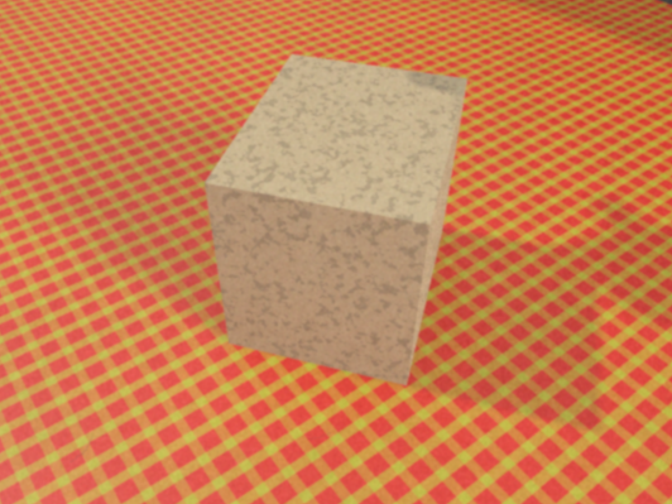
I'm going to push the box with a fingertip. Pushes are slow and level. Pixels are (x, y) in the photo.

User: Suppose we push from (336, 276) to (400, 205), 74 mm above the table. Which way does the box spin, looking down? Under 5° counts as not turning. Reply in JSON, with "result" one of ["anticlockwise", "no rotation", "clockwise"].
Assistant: {"result": "anticlockwise"}
